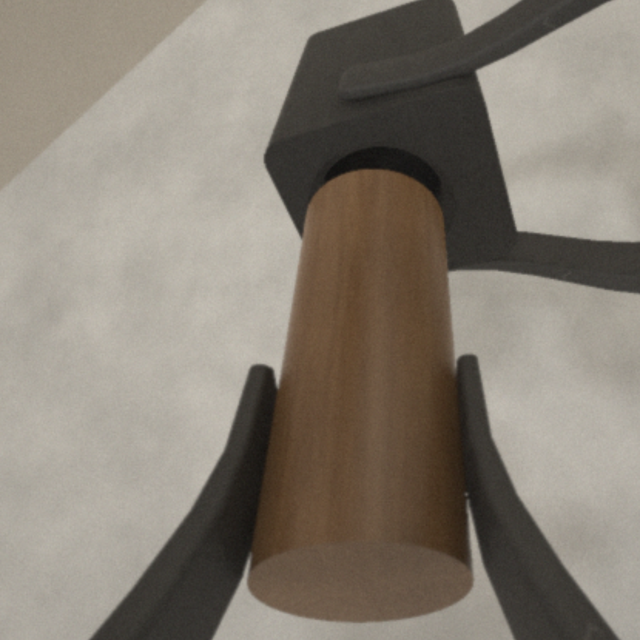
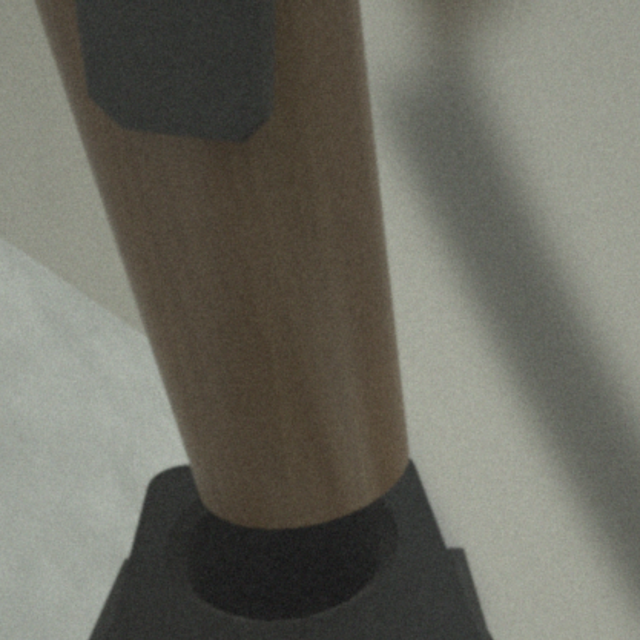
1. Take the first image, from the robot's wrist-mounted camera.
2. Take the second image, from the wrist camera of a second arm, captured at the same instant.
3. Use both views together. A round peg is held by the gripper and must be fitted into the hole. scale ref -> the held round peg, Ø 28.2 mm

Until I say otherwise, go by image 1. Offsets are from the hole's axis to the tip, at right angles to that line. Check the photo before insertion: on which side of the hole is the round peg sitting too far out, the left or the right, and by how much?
The left, 1.4 mm

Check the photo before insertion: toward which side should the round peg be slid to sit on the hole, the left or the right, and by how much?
The right, 1.4 mm

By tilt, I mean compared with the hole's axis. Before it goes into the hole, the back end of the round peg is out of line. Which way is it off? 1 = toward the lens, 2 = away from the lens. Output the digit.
2

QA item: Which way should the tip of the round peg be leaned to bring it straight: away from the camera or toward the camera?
The tip should be leaned 7.6° away from the camera.

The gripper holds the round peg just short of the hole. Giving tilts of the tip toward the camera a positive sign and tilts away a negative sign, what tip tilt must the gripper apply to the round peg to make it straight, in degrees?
-7.6°

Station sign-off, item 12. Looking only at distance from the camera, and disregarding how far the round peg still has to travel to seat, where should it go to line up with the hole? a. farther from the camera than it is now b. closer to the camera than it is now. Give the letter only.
a

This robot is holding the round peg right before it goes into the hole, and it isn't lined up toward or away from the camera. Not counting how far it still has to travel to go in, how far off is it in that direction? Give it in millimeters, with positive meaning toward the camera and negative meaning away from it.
+3.3 mm
